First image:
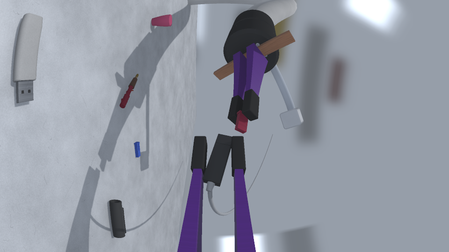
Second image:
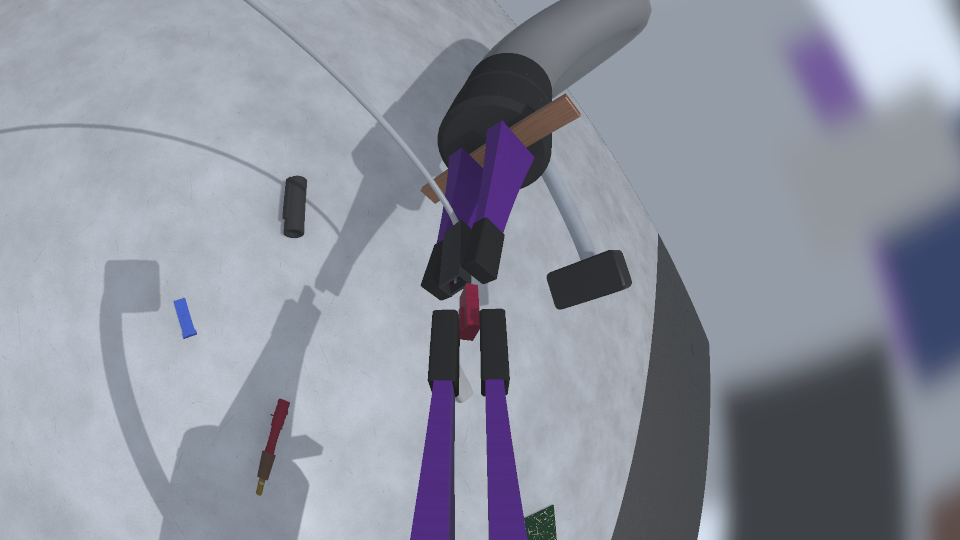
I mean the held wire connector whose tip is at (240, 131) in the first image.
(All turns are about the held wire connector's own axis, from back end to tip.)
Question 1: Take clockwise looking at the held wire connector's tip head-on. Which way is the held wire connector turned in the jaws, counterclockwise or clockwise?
counterclockwise
